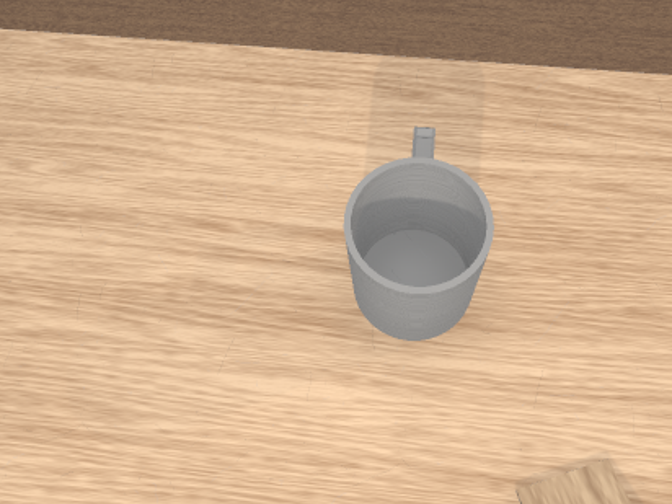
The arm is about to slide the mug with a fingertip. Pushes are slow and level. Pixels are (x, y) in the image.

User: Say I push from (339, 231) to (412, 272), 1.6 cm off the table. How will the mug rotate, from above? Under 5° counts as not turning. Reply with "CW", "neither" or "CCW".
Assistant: CCW
